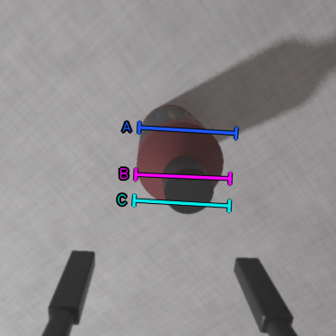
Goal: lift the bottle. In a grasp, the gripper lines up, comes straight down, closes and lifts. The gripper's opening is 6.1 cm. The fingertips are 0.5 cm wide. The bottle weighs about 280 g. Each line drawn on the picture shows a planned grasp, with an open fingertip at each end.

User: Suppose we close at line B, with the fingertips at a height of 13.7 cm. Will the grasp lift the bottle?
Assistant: Yes
